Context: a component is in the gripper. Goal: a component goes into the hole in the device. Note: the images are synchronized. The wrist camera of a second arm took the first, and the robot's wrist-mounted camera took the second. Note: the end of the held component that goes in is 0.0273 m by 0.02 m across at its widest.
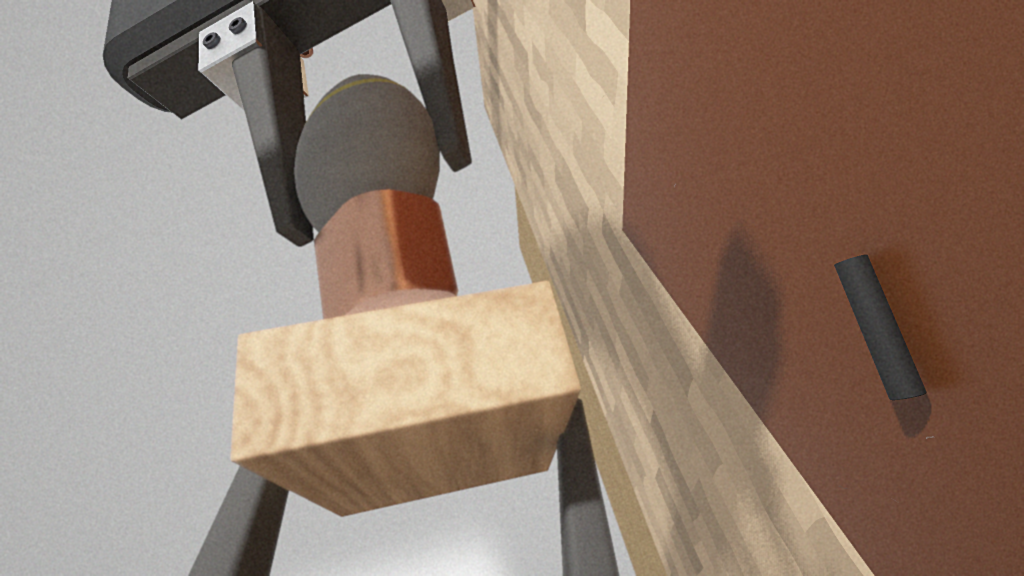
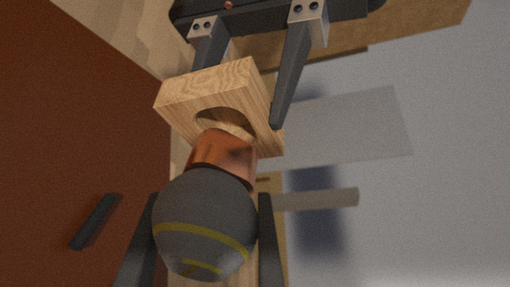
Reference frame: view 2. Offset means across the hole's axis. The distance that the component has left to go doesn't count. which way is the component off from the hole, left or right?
right
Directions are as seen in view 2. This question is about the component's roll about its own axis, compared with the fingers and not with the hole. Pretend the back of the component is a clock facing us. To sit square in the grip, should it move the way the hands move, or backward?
It should move backward, 32°.
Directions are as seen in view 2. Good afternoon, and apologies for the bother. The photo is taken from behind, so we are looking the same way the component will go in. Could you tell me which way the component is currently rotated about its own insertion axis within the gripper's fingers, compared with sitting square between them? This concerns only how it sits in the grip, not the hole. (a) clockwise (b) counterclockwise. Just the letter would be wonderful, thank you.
a
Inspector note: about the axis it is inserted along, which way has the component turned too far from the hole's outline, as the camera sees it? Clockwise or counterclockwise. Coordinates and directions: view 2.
counterclockwise
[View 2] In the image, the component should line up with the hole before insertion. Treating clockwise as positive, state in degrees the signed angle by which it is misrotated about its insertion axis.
-38°
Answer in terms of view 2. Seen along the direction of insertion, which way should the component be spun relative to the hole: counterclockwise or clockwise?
It should be spun clockwise.
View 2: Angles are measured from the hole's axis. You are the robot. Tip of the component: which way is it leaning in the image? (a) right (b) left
a
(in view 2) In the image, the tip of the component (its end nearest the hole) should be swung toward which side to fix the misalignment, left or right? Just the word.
left
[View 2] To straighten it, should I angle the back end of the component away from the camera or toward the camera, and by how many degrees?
Away from the camera, 10 degrees
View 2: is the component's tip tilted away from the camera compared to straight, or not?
yes
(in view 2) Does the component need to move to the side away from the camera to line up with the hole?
Yes
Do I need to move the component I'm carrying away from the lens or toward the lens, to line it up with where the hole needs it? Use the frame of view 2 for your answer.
I need to move it away from the lens.
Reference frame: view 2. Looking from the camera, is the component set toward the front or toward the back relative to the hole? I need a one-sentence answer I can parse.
It is set toward the front.
